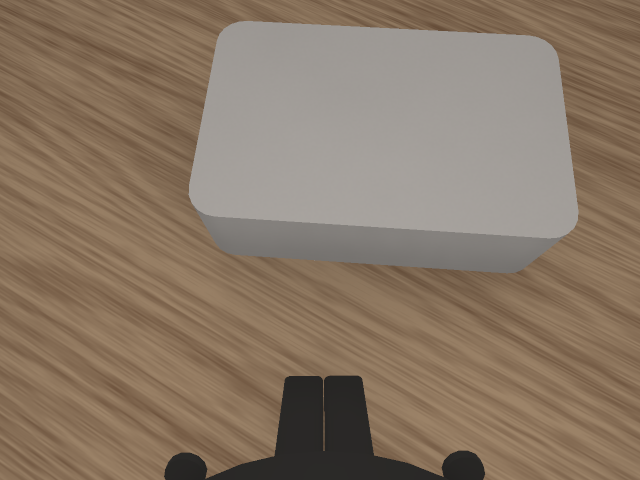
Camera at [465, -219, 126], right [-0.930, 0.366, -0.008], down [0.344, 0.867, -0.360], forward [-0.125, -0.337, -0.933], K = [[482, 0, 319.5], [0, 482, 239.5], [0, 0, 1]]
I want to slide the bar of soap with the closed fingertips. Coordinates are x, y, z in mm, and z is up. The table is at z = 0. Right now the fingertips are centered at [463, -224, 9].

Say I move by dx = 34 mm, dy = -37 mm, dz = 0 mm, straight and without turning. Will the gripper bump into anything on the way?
No
